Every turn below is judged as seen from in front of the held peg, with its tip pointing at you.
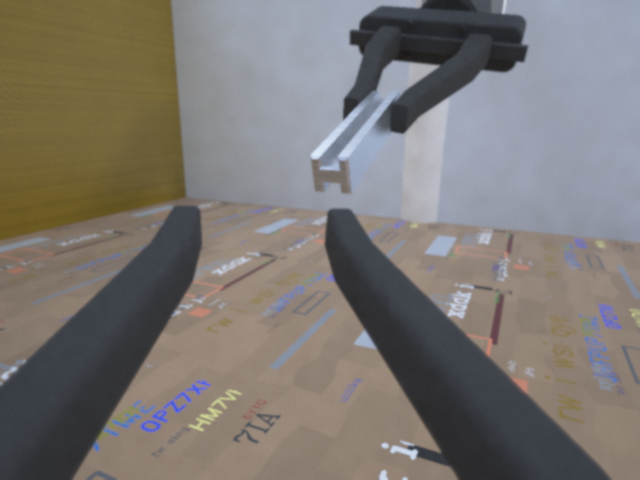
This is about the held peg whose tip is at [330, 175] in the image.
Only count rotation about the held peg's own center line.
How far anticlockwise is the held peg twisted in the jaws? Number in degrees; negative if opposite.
+7
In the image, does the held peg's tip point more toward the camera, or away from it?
Toward
